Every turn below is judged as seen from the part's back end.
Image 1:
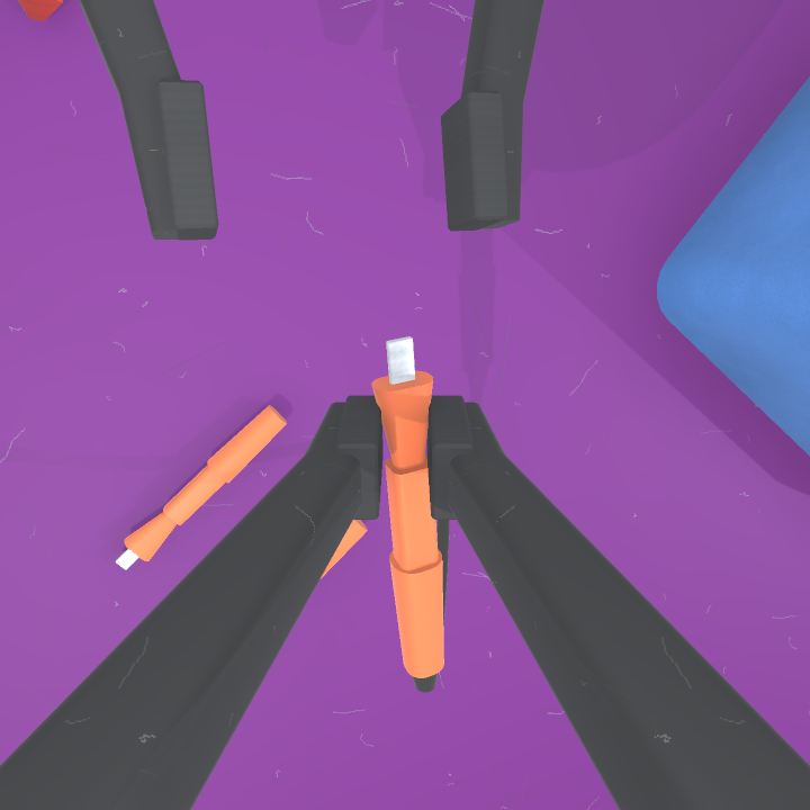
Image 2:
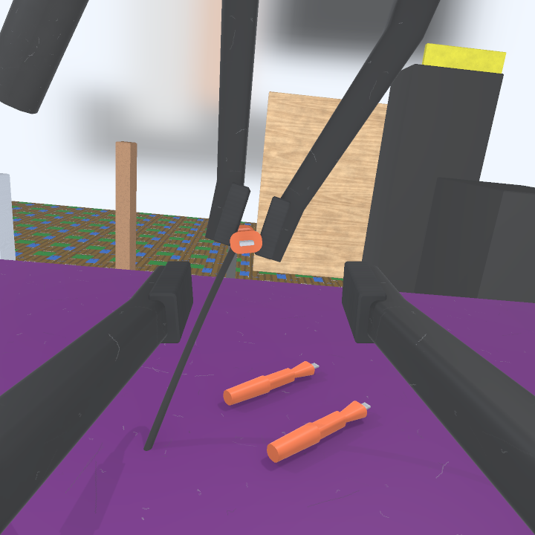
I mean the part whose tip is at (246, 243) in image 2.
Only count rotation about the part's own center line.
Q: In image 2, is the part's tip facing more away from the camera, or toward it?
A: Toward

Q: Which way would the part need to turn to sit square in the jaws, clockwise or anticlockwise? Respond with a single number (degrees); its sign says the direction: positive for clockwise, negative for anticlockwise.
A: -23

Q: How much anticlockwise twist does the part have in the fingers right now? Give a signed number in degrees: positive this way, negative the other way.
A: -23
